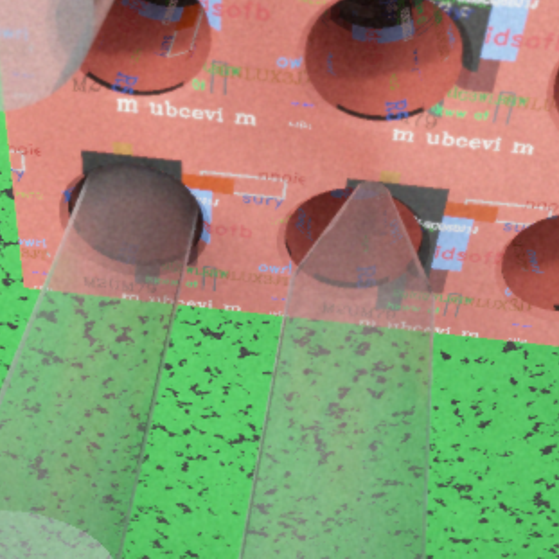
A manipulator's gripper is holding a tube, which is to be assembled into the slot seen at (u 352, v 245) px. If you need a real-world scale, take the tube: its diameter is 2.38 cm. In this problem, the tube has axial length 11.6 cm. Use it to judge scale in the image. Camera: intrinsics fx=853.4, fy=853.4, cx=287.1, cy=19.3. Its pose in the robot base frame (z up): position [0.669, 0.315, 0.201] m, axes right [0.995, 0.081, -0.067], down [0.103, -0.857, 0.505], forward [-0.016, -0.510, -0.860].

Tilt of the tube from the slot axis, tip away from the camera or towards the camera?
towards
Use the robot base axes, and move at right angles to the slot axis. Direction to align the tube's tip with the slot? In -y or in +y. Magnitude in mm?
-y, 18 mm
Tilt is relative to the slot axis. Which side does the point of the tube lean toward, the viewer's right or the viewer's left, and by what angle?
The viewer's right, 6°
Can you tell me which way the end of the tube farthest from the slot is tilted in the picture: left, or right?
Left
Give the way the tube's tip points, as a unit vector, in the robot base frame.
[0.08, 0.18, -0.98]
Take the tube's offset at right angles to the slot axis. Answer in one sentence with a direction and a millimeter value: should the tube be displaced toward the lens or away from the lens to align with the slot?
It should be displaced 17 mm away from the lens.
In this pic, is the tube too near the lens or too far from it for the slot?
Too near
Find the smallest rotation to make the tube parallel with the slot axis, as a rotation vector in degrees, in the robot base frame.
[-10, 5, 0]
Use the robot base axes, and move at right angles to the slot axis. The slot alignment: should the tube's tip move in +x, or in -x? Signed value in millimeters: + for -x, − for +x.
1
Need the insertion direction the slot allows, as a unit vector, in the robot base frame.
[0.00, 0.00, -1.00]
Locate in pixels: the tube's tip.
(372, 191)
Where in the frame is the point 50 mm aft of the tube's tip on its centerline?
(340, 477)
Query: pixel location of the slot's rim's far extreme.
(353, 294)
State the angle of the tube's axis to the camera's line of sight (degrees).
52°
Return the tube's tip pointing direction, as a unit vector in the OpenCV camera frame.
[0.16, -0.64, 0.75]
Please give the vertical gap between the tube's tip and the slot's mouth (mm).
4 mm
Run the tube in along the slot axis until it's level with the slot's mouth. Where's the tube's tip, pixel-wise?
(372, 178)
